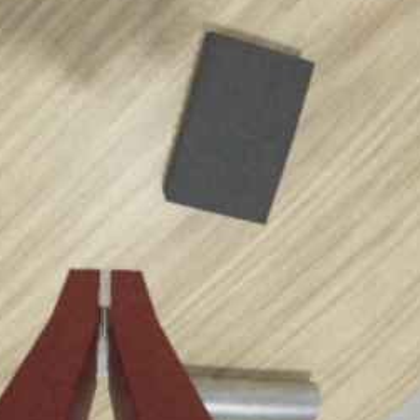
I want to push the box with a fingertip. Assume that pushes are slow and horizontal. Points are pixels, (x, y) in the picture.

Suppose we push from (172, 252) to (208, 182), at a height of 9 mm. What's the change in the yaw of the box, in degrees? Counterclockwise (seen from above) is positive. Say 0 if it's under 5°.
0
